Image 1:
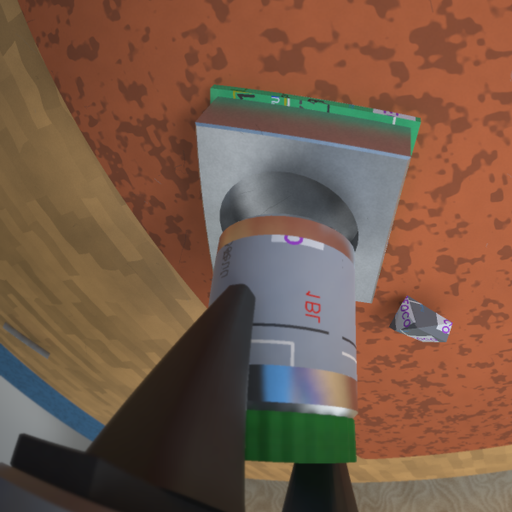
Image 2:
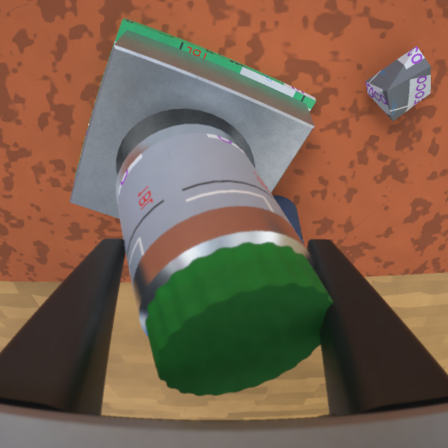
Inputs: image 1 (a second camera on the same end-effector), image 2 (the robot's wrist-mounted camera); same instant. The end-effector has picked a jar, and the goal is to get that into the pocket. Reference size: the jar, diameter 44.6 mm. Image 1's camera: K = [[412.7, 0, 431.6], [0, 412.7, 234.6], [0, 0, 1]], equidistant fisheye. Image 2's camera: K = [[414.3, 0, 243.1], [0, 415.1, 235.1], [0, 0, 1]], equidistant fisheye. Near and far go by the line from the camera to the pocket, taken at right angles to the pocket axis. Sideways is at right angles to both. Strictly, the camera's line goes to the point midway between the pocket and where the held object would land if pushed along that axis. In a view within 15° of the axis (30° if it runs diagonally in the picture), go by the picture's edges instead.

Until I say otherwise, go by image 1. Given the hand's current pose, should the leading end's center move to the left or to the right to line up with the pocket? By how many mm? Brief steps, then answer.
Leading end at (286, 248), pocket at (287, 232)
Gap along the axis ≈ 8.2 mm
Pushed straight in, it lands at (291, 231)
Its miss has a component of 4.1 px to the right
Scale that way ≈ 2.92 px/mm
Offset = 4.1 / 2.92 = 1.4 mm
So: 1.4 mm left

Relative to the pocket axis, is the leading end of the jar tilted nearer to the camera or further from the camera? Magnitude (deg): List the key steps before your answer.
If it were straight, the jar would be seen about 47° from end-on
It's seen about 62° from end-on
Its tail end leans 62 - 47 = 15° further from the camera, so its leading end points nearer to the camera
So: 15 degrees nearer

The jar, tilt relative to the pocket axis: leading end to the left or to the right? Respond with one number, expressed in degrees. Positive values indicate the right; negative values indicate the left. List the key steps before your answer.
Leading end at (286, 248)
50 mm back along its center line: (278, 406)
If it were straight, that would be at (252, 389)
The difference has a component of 31.3 px to the right
At about 3.76 px/mm, that's 31.3 / 3.76 = 8.3 mm
Its tail end leans asin(8.3 / 50) = 10° that way, so its leading end points to the left
So: -10

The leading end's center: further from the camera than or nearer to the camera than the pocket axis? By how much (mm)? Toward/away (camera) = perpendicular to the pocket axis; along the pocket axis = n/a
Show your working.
Image 1: leading end at (286, 248), pocket at (287, 232)
Image 2: leading end at (182, 182), pocket at (184, 172)
Let g be the gap along the axis, d the offset away from image 1's camera, and s the offset to the right in image 1
s ≈ 1.4 mm
In image 1 it looks 5.1 mm out along the axis: 0.7 g + 0.71 d - 0.01 s = 5.1
In image 2 it looks -0.3 mm across the axis (right is positive): 0.91 d + 0.42 s = -0.3
Solving: g = 8.3 mm, d = -1.0 mm
So: 1.0 mm nearer
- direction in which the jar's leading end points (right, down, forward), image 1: [-0.09, -0.86, 0.50]
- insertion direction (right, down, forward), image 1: [-0.05, -0.68, 0.73]
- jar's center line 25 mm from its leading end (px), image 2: (201, 230)
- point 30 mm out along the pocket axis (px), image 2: (176, 230)
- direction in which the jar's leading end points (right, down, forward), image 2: [-0.33, -0.65, 0.69]
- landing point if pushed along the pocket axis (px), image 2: (184, 168)
